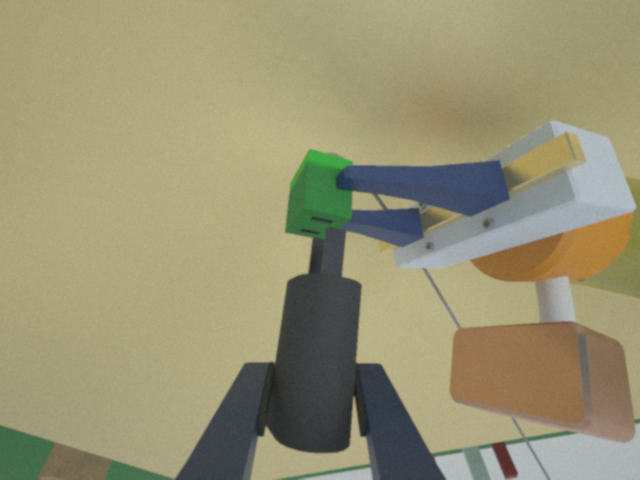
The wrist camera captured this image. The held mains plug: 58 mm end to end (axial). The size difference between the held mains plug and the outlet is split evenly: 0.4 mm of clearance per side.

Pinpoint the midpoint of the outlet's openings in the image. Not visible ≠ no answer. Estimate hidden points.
(315, 226)
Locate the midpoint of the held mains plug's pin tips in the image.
(328, 234)
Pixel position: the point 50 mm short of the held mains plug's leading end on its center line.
(309, 402)
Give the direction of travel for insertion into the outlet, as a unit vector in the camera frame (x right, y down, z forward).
[0.06, -0.94, 0.34]
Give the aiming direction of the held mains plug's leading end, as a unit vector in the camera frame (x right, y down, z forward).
[0.11, -0.95, 0.30]
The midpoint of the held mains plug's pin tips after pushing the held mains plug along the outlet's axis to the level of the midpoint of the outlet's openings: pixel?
(329, 216)
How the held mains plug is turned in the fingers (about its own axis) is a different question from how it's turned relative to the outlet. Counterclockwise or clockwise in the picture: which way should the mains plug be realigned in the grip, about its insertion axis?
counterclockwise
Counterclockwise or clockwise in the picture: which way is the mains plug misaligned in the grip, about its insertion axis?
clockwise
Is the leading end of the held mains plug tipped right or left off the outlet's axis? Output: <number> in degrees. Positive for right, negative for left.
3
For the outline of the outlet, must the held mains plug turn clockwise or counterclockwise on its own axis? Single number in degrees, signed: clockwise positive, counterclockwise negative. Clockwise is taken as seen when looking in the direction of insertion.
-1
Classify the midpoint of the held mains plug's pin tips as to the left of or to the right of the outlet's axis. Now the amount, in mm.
Right, 4.6 mm
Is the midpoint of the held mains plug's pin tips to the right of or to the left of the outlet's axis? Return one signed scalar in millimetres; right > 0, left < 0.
4.6
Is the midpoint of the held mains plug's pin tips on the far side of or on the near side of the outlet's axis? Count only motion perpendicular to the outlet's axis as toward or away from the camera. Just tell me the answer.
Near side
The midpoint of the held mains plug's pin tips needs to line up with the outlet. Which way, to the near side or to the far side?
Far side
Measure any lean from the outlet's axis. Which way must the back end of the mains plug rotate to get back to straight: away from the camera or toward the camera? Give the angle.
Toward the camera, 2°
